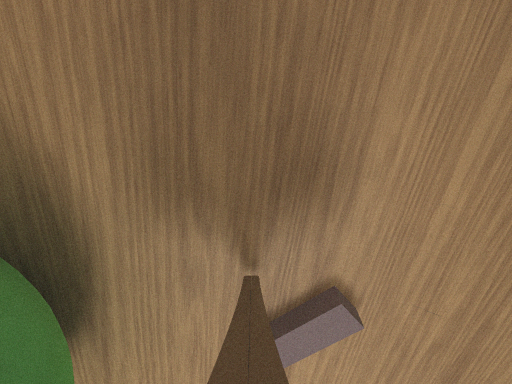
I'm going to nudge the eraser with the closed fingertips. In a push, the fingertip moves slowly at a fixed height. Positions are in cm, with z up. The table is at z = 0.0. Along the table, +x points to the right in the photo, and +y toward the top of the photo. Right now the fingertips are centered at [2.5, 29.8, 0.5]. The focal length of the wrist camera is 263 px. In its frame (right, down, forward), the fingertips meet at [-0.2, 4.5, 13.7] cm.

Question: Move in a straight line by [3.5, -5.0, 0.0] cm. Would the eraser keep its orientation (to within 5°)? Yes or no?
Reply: No
